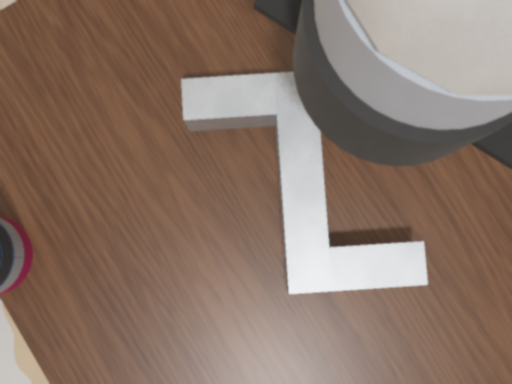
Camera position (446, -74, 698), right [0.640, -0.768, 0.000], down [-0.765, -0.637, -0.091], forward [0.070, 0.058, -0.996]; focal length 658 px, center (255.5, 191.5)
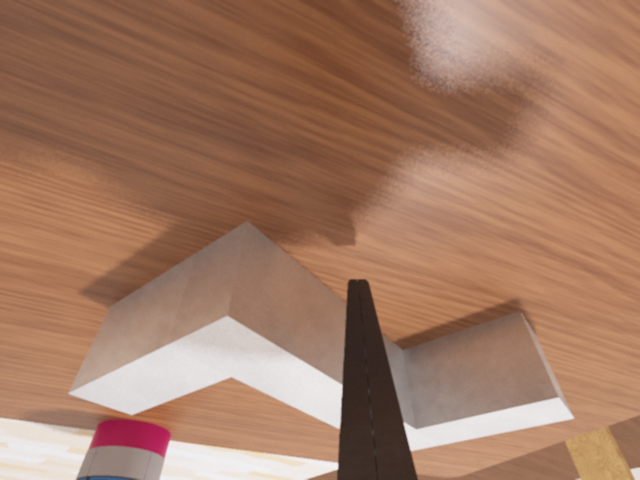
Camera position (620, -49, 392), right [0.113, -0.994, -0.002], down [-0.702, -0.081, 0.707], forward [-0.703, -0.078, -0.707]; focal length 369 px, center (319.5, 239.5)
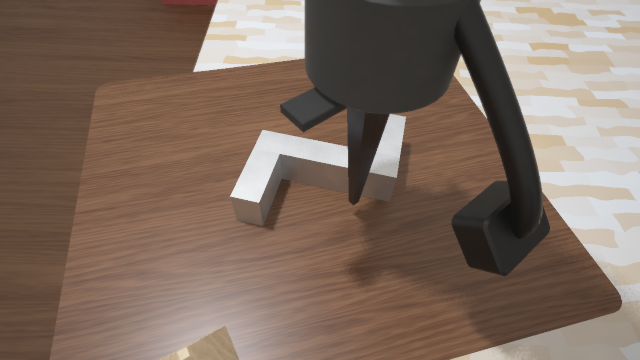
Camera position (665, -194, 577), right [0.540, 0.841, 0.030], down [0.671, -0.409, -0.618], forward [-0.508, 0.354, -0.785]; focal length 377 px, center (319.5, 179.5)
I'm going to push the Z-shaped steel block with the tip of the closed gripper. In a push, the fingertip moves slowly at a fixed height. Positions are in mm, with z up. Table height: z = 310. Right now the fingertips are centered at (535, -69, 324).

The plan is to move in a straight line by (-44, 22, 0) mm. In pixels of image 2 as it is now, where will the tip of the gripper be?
(278, 351)

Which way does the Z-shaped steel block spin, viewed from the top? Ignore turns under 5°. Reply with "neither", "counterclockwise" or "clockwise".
counterclockwise

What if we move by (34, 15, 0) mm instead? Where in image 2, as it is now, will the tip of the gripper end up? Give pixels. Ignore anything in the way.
(318, 185)

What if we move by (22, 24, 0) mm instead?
(277, 221)
